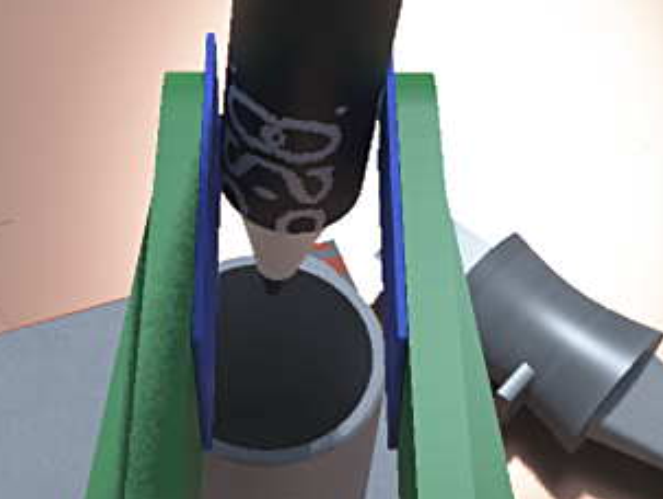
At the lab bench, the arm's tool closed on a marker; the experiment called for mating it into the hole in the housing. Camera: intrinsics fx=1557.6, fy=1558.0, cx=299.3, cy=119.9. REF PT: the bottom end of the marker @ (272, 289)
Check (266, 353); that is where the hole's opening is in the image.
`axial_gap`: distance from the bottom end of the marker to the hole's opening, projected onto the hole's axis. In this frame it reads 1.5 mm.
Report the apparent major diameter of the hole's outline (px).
214 px
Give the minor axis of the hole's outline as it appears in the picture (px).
186 px
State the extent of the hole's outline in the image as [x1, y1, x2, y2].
[159, 263, 373, 450]
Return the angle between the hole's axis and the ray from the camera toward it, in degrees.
31 deg
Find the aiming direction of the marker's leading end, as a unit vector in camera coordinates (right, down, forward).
[-0.10, 0.63, 0.77]
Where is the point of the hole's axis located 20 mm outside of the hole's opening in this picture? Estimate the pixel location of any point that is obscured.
(272, 238)
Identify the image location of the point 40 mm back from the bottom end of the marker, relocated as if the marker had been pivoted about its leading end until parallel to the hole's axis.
(288, 21)
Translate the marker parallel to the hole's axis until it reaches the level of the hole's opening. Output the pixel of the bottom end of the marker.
(272, 297)
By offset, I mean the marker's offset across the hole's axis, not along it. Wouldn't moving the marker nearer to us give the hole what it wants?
Yes
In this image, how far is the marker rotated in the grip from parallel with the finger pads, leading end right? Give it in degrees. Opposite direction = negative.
-6
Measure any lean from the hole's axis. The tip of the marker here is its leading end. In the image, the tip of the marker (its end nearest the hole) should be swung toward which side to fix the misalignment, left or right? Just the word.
right
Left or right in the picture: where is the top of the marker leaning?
Right
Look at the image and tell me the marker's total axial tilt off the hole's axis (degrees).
3 deg
